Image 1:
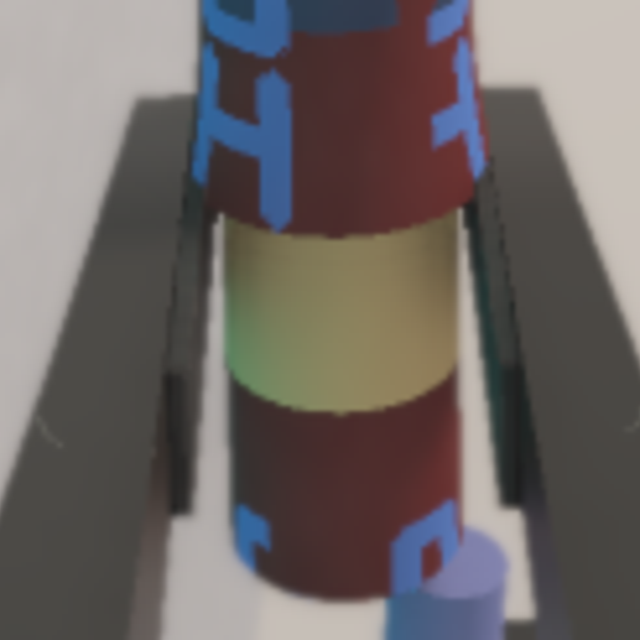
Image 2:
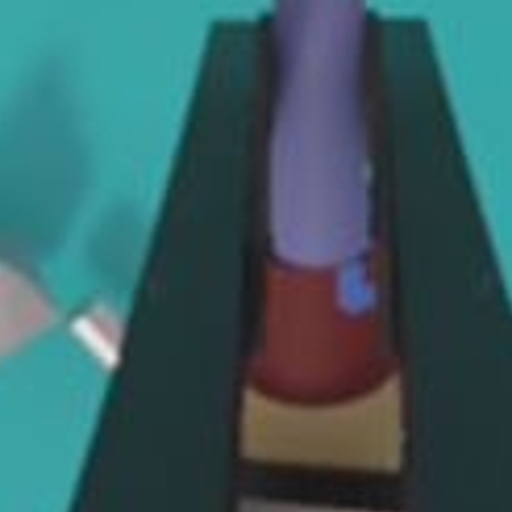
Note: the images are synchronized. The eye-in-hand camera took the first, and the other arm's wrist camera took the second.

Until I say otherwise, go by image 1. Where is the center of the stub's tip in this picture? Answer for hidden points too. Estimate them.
(449, 559)
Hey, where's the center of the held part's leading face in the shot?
(346, 531)
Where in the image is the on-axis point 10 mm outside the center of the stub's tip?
(464, 399)
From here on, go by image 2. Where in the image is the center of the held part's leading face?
(314, 216)
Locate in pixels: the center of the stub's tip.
(319, 244)
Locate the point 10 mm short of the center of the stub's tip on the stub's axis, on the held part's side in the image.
(319, 374)
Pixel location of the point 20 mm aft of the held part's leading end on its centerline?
(316, 448)
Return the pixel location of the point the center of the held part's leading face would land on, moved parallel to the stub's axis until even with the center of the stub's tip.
(314, 207)
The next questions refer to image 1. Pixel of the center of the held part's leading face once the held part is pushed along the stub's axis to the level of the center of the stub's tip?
(345, 542)
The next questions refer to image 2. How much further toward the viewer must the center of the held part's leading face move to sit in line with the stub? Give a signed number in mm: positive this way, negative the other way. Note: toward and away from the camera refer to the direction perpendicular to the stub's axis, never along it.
5.9
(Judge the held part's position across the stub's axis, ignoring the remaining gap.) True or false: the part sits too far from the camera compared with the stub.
True
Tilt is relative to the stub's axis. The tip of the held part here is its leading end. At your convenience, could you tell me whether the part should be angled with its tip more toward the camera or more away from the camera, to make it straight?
Away
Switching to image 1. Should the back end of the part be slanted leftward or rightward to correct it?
It should be slanted rightward.
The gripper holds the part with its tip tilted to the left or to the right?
The tip is tilted to the right.
